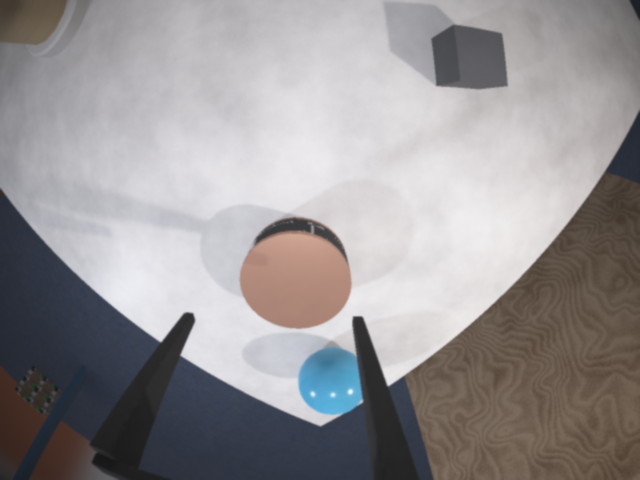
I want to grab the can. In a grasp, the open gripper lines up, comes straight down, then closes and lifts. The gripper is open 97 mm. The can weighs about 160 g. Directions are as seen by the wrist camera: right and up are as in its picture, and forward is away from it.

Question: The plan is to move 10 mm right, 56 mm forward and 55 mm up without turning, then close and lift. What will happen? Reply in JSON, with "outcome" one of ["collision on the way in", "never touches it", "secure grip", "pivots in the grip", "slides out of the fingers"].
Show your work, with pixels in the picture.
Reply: Open fingertips: [234, 230] and [358, 229]
Their height above the table: 11 mm
Way in: clear.
The fingers overlap it by 24 mm from their tips.
They meet a corner or a slope.
That's too steep for friction to hold.
Answer: {"outcome": "slides out of the fingers"}

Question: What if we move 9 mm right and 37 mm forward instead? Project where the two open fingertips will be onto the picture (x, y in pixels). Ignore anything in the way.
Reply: [225, 304] and [358, 305]

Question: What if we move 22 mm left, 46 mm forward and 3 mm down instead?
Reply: [194, 303] and [315, 307]
